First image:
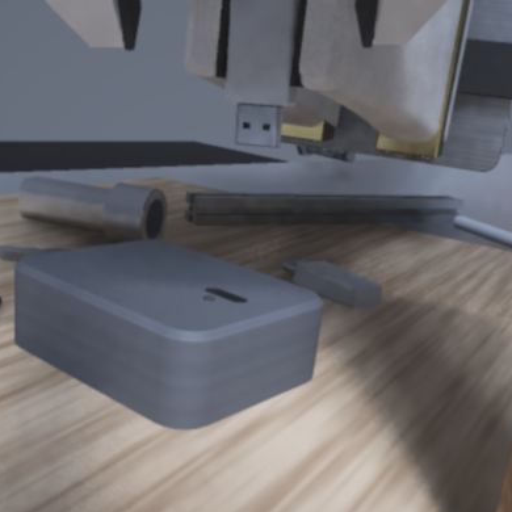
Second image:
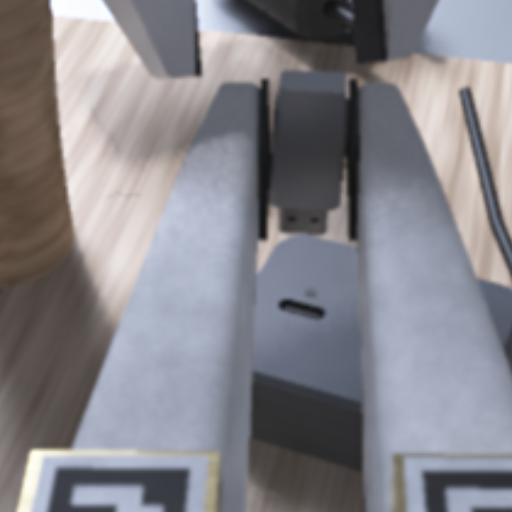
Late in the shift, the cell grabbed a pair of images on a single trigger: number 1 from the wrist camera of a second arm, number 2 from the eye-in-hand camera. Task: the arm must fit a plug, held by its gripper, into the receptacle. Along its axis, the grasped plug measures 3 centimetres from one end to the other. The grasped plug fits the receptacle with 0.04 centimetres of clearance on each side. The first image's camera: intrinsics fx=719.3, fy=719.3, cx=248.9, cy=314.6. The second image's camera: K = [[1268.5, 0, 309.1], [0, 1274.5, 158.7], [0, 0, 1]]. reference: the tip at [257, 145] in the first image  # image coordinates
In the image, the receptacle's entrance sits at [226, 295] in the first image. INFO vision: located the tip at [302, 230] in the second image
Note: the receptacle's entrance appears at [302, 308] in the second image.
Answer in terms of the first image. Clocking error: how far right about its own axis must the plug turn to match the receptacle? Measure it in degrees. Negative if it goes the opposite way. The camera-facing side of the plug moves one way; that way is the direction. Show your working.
Across its tip, its midline runs from [235, 143] to [279, 147]
Matched to the receptacle, that would run from [239, 143] to [275, 148]
So it's rolled about 21° right
Answer: -21
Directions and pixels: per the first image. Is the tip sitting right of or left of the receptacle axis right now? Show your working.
Tip at [257, 145], receptacle at [226, 295]
Gap along the axis ≈ 25.5 mm
Pushed straight in, it lands at [241, 284]
Its miss has a component of 14.5 px right
Scale that way ≈ 5.5 px/mm
Offset = 14.5 / 5.5 = 2.6 mm
Answer: Right
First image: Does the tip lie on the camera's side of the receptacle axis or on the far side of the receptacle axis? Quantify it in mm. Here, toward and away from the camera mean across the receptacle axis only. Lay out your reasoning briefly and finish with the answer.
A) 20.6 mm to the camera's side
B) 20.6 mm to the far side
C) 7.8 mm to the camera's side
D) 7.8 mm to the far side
The first image: tip at [257, 145], receptacle at [226, 295]
The second image: tip at [302, 230], receptacle at [302, 308]
Let g be the gap along the axis, d the offset away from the first image's camera, and s the offset to the right in the first image
s ≈ 2.6 mm
In the first image it looks 26.6 mm out along the axis: 0.95 g + 0.3 d = 26.6
In the second image it looks 12.7 mm out along the axis: 0.72 g - 0.66 d - 0.22 s = 12.7
Solving: g = 25.5 mm, d = 7.8 mm
Answer: D
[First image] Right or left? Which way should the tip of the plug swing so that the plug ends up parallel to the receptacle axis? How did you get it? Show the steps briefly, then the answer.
Tip at [257, 145]
20 mm back along its center line: [265, 23]
If it were straight, that would be at [271, 23]
The difference has a component of 5.1 px left
At about 5.99 px/mm, that's 5.1 / 5.99 = 0.9 mm
Its upper end leans asin(0.9 / 20) = 3° that way, so its tip points right
Answer: Left
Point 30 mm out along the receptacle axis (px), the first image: [244, 121]
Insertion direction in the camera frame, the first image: [-0.11, 0.94, 0.33]
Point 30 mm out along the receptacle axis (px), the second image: [302, 177]
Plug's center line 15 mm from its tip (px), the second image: [307, 158]
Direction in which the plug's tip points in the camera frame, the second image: [-0.06, 0.78, 0.63]
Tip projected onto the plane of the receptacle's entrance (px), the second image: [301, 341]
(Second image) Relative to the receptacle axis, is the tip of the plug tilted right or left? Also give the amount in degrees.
Left, 3 degrees
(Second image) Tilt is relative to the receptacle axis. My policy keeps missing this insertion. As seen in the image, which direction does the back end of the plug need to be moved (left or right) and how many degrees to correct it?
Left, 3 degrees
